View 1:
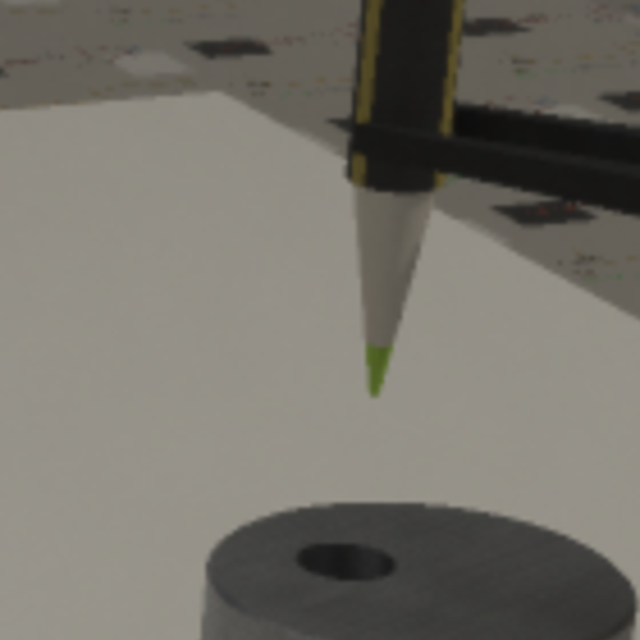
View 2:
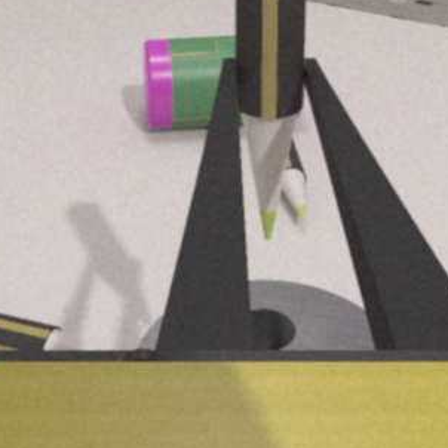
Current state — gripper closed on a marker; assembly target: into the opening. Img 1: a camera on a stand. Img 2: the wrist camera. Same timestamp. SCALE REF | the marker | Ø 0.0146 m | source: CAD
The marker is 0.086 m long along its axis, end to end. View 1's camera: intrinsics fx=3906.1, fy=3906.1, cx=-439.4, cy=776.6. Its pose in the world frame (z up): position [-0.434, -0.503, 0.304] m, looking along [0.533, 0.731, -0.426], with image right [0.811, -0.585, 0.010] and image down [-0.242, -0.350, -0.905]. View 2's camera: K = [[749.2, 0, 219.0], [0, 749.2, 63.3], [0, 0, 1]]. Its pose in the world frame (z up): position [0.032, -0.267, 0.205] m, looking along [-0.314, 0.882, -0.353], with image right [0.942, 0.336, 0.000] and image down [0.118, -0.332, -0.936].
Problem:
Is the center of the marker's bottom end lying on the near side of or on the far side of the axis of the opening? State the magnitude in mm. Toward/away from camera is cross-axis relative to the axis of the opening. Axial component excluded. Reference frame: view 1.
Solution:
0.5 mm to the near side
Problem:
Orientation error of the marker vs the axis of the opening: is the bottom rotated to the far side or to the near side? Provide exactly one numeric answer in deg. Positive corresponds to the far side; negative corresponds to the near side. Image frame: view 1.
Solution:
1
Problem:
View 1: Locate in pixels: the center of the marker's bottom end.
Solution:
(374, 395)
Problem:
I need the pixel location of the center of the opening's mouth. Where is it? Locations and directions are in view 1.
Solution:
(345, 561)
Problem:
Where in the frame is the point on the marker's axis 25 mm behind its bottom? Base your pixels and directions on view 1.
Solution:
(390, 235)
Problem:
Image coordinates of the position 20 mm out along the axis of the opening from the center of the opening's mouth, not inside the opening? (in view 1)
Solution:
(358, 439)
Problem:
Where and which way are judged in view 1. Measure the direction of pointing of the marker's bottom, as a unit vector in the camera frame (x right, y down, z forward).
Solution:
[0.00, 0.90, 0.44]
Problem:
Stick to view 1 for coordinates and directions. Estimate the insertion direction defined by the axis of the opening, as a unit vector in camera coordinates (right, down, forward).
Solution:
[-0.01, 0.90, 0.43]
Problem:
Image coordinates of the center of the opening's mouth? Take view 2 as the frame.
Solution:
(264, 329)
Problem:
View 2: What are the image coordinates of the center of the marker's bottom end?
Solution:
(267, 238)
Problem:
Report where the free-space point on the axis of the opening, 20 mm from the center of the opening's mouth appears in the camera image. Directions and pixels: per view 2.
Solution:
(266, 260)
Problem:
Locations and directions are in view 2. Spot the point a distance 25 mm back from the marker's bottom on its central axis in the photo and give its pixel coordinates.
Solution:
(268, 141)
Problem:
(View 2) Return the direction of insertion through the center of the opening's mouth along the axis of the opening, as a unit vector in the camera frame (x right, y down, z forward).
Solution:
[0.00, 0.94, 0.35]
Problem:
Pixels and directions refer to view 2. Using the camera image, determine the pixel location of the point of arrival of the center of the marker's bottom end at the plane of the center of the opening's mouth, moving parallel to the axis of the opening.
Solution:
(265, 334)
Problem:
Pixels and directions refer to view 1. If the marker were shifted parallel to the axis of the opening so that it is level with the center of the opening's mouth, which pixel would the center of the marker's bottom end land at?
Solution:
(356, 563)
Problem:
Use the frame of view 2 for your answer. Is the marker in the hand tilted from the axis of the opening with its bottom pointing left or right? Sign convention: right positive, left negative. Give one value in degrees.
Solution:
1
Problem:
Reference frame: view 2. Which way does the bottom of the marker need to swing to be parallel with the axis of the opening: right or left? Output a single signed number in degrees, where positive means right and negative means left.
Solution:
-1
